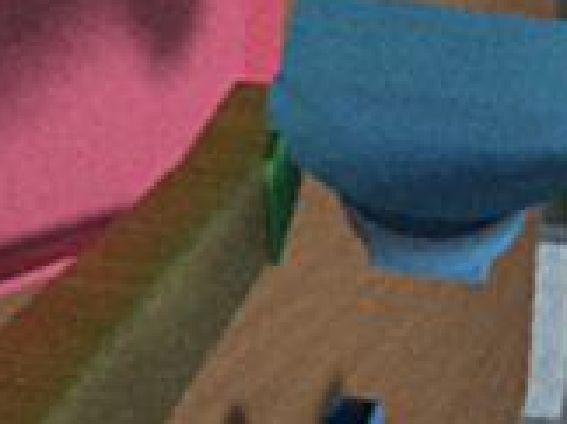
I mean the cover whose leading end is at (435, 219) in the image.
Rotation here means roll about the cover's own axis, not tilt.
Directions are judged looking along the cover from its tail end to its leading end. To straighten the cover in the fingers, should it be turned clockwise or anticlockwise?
anticlockwise

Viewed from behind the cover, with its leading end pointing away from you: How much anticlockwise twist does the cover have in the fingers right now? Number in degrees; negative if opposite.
-5
